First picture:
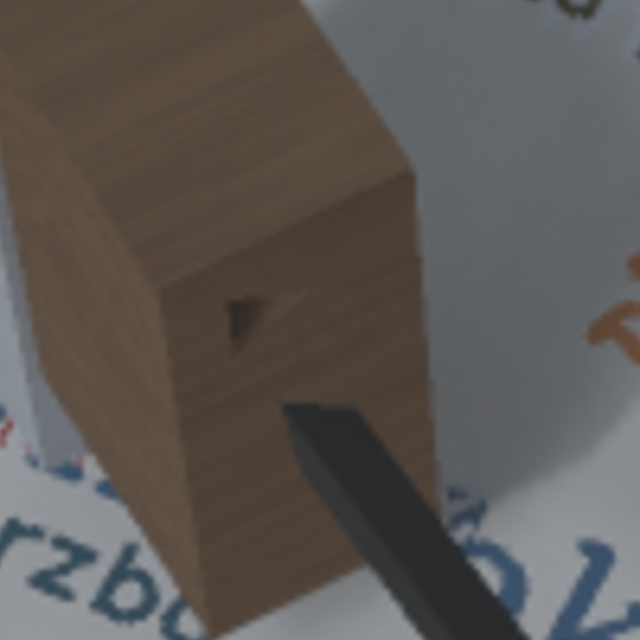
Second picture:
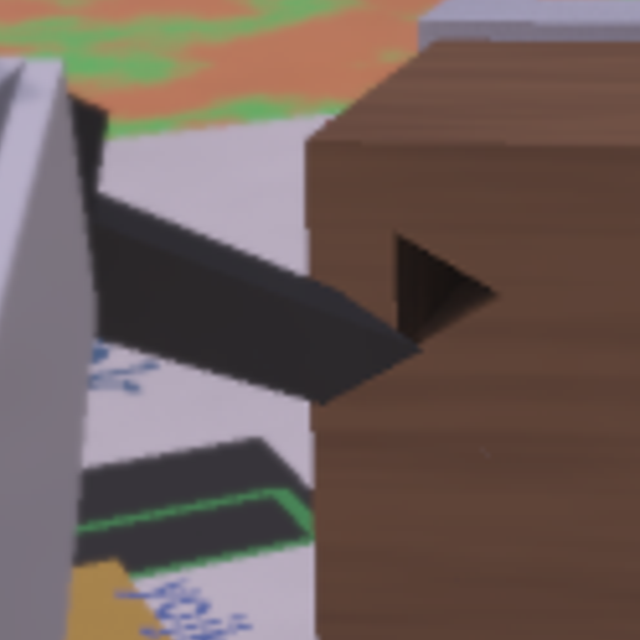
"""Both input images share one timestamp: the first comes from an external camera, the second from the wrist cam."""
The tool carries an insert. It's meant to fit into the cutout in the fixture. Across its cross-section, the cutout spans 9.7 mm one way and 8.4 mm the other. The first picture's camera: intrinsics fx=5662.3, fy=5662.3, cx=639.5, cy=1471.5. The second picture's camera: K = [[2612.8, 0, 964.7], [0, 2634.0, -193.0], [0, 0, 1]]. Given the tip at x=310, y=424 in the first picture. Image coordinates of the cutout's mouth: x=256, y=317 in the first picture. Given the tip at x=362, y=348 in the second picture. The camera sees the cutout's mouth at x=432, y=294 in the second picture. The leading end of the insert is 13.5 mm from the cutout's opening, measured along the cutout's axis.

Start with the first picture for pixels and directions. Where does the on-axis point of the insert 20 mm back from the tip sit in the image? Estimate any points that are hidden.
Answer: x=384, y=524
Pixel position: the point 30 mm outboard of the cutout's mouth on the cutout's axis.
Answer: x=407, y=546
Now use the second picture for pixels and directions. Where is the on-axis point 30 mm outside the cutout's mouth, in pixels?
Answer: x=310, y=431
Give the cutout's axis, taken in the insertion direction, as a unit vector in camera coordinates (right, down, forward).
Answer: [0.06, -0.11, 0.99]
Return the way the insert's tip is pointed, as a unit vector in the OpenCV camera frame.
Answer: [0.13, 0.32, 0.94]
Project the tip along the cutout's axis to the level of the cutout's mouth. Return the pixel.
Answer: x=413, y=292
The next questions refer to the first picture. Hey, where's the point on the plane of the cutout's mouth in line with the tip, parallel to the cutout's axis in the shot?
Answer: x=243, y=322
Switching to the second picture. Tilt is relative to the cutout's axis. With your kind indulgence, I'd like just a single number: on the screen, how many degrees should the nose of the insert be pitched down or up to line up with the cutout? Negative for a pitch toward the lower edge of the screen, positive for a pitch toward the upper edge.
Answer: +25°
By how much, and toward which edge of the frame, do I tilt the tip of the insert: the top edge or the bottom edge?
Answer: 25° toward the top edge
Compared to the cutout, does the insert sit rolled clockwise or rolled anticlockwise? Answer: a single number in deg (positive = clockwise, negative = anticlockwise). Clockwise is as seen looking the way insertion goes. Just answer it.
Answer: 0
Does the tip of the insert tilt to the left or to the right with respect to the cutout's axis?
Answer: Right
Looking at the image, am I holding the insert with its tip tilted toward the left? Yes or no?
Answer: No
